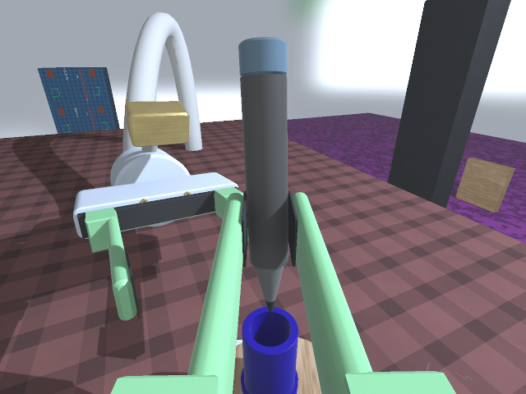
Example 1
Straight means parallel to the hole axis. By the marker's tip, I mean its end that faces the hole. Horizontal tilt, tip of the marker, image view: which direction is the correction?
Left

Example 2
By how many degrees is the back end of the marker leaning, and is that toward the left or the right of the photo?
2°, toward the left.

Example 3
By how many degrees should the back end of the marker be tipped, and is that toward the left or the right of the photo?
2°, toward the right.

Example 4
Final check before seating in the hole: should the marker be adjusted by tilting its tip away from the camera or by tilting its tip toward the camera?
It should be adjusted by tilting its tip 8° away from the camera.

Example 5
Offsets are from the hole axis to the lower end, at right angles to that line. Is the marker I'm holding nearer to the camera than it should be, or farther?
It's nearer than it should be.

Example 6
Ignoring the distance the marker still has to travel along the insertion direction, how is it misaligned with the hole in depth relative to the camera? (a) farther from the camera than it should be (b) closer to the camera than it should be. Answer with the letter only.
b
